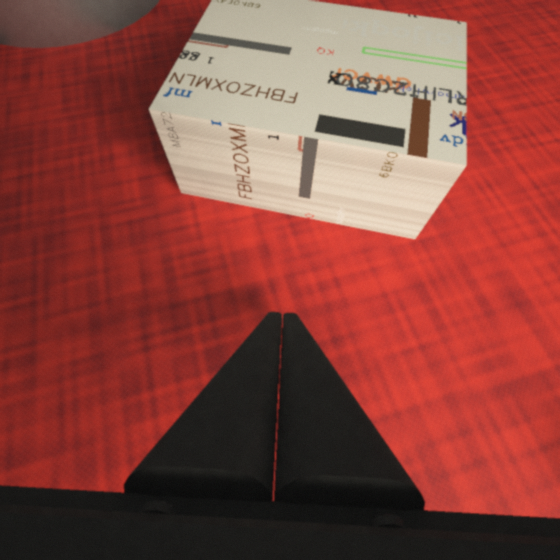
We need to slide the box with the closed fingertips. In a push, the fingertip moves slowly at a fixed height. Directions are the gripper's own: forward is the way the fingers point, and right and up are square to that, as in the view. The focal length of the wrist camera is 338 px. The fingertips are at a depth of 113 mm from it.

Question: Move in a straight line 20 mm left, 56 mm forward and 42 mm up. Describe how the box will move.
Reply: It slides, and turns clockwise by about 15° (seen from above).
